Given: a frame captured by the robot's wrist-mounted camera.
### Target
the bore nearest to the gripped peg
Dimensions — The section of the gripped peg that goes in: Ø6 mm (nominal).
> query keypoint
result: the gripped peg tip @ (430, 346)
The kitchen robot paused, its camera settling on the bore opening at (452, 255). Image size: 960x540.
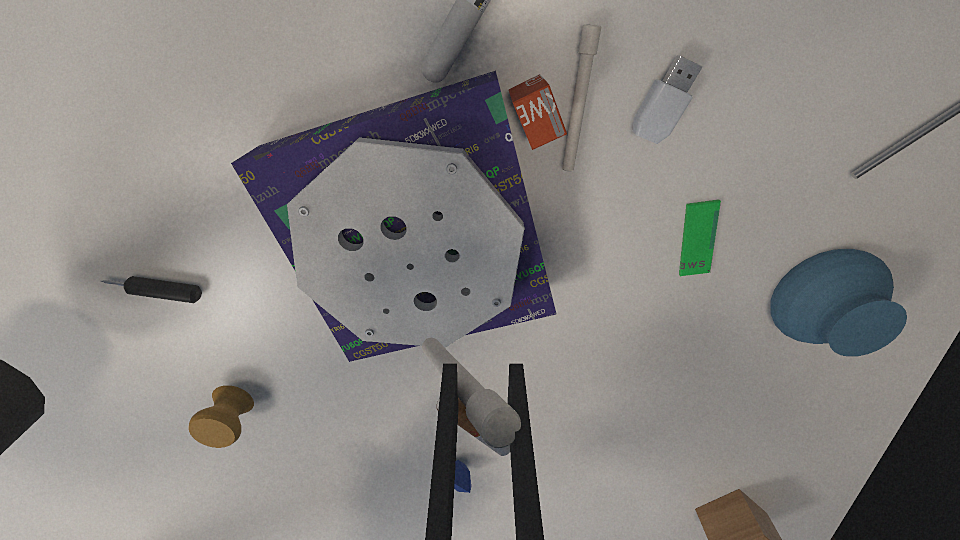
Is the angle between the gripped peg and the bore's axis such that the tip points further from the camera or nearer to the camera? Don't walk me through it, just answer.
further
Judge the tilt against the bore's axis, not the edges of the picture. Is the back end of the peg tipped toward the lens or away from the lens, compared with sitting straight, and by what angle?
Toward the lens, 28°
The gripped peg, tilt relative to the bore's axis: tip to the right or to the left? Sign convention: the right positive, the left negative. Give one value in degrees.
-15
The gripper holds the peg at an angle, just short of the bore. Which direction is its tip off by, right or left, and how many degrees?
Left, 15 degrees
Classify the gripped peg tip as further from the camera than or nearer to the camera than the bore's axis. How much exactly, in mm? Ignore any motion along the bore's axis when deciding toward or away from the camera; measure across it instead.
nearer, 3.2 mm
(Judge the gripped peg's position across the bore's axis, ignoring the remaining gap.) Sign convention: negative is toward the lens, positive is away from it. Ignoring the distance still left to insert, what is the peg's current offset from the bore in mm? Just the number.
-3.2
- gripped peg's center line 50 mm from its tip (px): (478, 400)
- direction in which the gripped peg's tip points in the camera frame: [-0.32, -0.08, 0.94]
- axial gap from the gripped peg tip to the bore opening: 68.4 mm
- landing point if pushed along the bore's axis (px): (444, 248)
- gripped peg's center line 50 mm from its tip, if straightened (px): (409, 487)
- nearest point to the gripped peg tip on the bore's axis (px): (441, 354)
